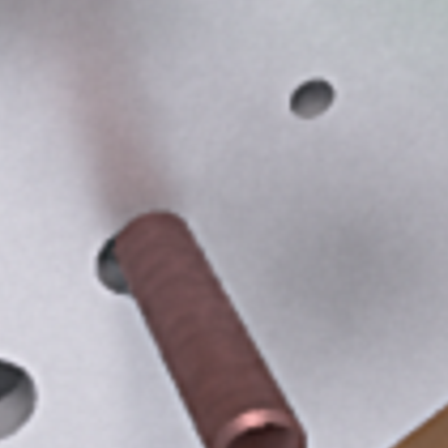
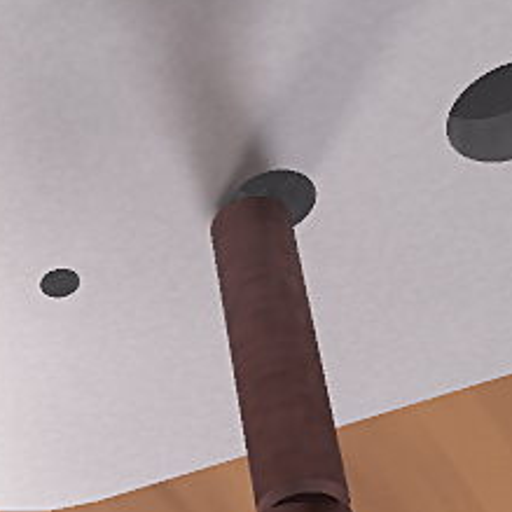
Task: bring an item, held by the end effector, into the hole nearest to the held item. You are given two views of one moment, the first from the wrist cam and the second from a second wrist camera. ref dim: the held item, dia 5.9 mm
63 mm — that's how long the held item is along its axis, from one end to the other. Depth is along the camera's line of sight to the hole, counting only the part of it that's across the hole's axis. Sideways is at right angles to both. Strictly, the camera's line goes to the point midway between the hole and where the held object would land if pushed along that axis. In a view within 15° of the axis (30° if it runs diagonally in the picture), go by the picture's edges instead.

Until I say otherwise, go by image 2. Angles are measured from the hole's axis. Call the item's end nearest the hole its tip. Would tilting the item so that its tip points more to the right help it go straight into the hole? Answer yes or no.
no

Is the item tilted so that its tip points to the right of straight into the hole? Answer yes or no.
yes

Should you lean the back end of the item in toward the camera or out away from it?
toward

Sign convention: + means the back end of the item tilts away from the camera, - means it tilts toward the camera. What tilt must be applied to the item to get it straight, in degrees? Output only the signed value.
-2

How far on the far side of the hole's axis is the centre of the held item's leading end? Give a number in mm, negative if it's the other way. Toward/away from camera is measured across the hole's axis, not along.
1

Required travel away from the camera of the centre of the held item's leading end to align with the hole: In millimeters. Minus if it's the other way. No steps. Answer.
-1

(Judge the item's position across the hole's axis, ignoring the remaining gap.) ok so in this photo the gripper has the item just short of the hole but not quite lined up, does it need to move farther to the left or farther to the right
farther to the right

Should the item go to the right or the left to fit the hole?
It should go to the right.
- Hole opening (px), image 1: (136, 260)
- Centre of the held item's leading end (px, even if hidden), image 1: (151, 241)
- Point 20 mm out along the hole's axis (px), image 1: (203, 414)
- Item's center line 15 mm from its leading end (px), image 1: (204, 344)
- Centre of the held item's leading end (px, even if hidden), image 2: (249, 219)
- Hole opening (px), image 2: (272, 203)
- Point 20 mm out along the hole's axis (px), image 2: (321, 394)
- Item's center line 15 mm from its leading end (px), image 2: (276, 365)
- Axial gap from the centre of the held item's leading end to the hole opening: 0 mm
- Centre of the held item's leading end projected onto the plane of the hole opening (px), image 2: (249, 217)
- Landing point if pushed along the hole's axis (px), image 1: (150, 240)
